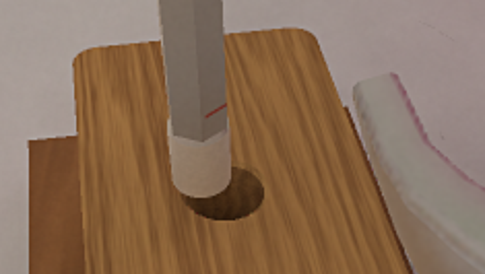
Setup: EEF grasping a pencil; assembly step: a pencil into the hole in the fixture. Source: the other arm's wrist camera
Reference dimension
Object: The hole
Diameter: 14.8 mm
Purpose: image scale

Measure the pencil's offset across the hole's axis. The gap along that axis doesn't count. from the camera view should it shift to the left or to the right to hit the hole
to the right
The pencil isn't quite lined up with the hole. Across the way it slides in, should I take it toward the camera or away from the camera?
away
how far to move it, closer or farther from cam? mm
farther, 3.1 mm
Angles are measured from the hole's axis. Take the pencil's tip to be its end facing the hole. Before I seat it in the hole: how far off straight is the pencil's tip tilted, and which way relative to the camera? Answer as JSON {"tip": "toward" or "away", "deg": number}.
{"tip": "away", "deg": 4.8}
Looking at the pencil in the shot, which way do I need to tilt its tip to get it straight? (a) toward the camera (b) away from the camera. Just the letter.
a
